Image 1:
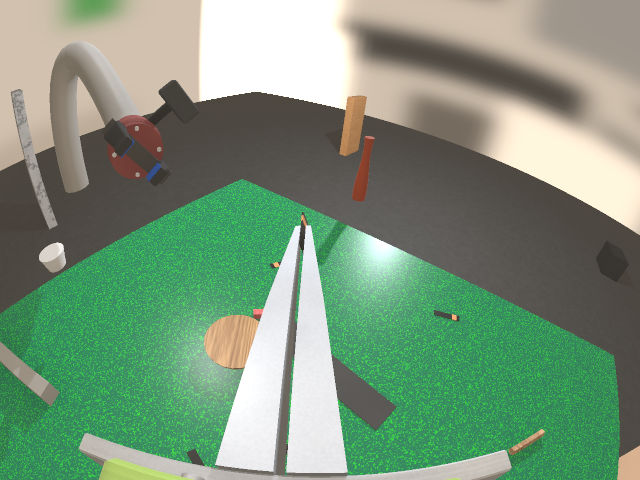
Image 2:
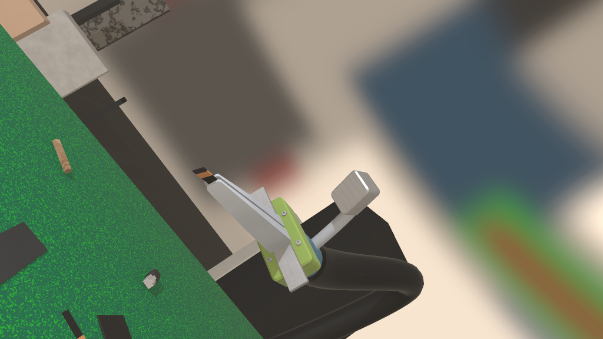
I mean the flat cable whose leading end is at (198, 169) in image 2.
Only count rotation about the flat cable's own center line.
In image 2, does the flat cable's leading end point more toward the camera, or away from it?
Toward

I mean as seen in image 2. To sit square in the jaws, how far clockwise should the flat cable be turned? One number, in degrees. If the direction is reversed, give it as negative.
-18

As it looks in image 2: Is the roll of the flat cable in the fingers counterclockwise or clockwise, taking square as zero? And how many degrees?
18° clockwise

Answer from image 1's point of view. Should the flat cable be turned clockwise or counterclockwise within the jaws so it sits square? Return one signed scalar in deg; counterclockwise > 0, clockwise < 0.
-18
